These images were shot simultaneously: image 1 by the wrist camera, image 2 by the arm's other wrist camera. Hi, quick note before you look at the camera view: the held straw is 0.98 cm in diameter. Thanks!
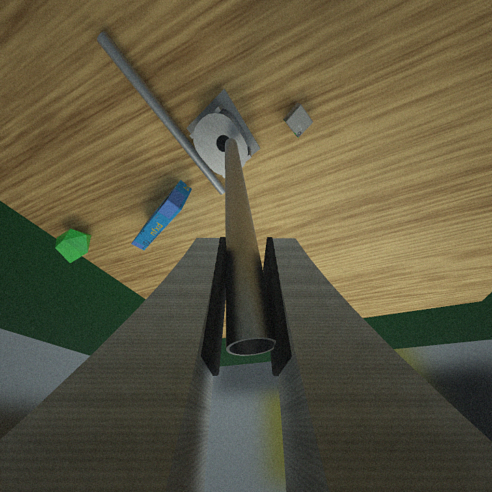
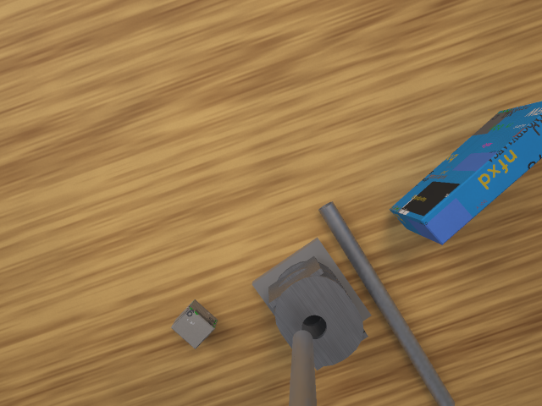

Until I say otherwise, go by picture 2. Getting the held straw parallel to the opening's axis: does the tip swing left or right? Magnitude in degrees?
4.9° left
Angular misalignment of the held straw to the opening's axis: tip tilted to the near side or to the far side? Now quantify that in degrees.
1.4° to the far side
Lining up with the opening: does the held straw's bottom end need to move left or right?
right
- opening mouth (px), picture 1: (223, 143)
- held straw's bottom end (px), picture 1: (231, 145)
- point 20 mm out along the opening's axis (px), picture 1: (221, 150)
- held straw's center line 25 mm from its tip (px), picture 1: (232, 154)
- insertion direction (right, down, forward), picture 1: [0.00, -0.68, 0.73]
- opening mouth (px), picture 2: (314, 327)
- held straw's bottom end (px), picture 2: (302, 339)
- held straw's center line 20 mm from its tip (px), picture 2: (302, 360)
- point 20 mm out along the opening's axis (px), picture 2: (319, 345)
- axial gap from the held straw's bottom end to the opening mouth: 0.0113 m
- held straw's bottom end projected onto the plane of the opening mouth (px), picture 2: (300, 330)
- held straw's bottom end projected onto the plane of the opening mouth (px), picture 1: (231, 141)
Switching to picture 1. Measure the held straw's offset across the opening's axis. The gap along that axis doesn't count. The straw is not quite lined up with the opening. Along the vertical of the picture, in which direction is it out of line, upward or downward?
Upward
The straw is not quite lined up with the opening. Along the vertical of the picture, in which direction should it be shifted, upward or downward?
Downward
